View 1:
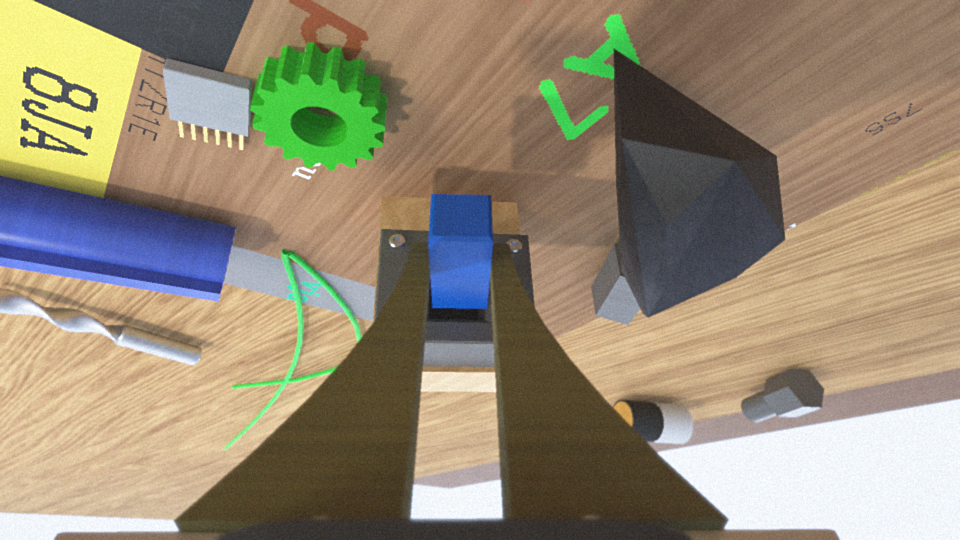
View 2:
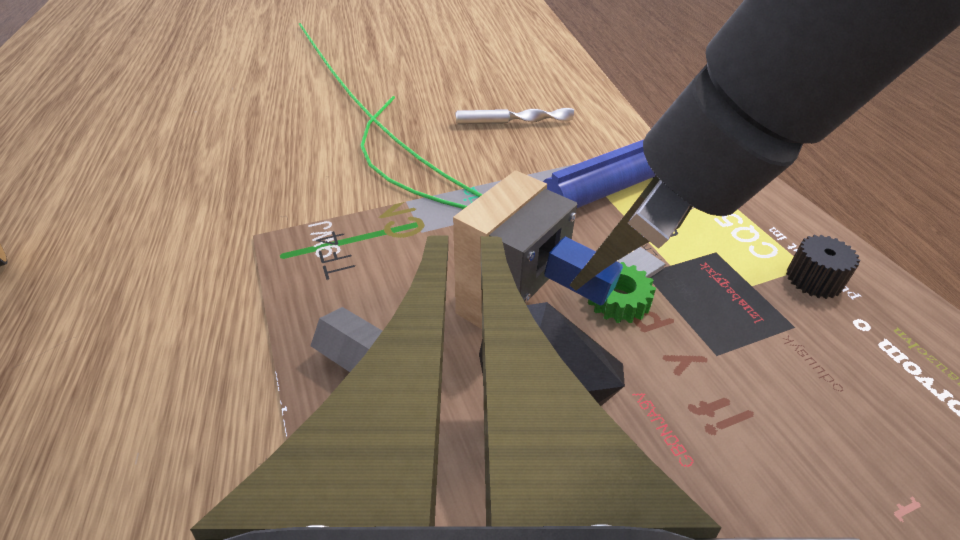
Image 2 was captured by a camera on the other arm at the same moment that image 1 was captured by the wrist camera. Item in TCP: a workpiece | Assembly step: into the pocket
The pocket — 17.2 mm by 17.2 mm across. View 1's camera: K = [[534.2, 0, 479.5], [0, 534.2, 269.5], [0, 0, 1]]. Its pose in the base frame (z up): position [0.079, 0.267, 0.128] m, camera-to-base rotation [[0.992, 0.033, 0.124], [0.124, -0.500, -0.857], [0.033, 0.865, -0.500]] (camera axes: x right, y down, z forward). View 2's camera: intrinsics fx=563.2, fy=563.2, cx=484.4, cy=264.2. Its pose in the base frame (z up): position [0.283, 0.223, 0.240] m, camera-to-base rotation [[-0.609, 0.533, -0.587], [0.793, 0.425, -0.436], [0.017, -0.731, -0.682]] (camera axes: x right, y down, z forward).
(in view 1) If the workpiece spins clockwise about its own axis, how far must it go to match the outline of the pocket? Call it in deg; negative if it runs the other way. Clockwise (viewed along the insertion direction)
-2
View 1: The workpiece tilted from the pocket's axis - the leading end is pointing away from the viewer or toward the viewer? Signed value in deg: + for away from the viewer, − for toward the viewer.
-5
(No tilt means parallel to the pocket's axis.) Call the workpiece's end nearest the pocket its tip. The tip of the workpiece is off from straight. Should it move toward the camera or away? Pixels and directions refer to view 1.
away
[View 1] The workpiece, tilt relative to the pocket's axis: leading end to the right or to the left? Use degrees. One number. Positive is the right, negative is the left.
6
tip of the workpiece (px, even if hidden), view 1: (460, 287)
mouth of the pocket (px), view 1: (457, 291)
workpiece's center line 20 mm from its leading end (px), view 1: (460, 246)
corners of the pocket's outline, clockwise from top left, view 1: (430, 266), (484, 268), (486, 317), (429, 316)
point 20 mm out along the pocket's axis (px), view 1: (464, 258)
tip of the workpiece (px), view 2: (553, 255)
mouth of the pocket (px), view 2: (548, 252)
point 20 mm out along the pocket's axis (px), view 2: (583, 269)
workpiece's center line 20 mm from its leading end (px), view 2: (588, 273)
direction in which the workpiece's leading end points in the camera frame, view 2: [-0.84, -0.45, 0.32]
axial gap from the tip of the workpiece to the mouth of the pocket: 3.0 mm
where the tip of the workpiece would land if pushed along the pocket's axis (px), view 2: (548, 253)
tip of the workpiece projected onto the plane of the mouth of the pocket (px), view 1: (459, 292)
